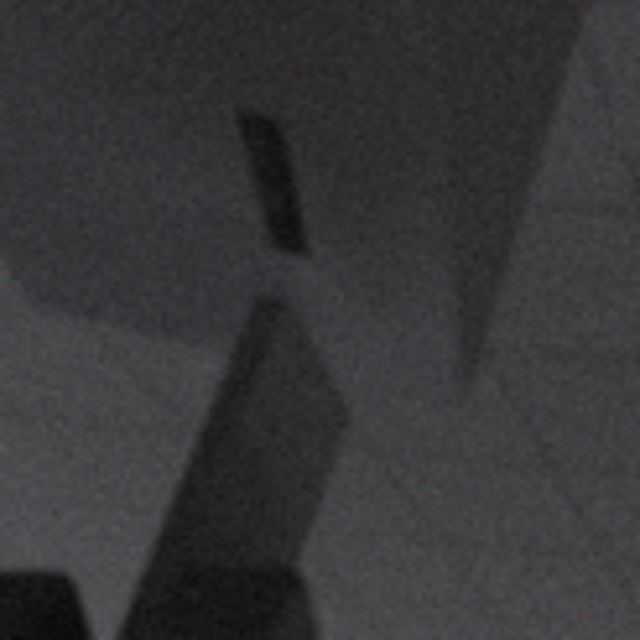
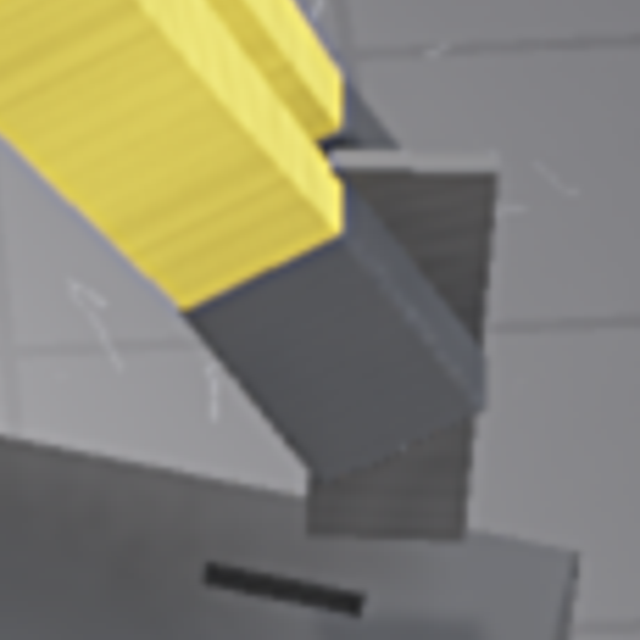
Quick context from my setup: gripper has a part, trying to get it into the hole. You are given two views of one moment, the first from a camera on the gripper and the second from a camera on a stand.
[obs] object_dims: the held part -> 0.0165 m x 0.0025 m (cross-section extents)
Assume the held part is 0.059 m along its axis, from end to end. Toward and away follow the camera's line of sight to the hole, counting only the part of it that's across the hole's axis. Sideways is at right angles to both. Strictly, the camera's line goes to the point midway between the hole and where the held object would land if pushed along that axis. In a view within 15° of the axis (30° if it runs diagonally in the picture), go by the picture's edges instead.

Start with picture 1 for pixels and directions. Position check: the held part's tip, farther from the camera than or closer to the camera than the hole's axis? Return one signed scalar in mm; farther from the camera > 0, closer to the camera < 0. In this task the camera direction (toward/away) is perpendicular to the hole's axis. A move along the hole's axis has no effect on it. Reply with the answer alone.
+8.1
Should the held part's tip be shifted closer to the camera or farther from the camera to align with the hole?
Closer
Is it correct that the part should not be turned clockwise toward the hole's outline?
No
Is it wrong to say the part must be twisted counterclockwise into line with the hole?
Yes
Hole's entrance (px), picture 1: (275, 188)
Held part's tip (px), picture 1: (308, 356)
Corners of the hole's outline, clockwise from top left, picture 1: (234, 107), (280, 119), (311, 259), (271, 249)
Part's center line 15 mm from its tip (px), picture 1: (246, 516)
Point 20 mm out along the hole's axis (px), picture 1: (191, 409)
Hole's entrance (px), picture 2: (282, 589)
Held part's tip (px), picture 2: (384, 531)
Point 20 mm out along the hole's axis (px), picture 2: (290, 467)
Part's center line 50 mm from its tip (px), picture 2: (408, 220)
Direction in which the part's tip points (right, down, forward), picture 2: [0.06, 0.65, 0.75]
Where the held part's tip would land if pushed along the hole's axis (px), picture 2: (380, 580)
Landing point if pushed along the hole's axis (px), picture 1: (338, 272)
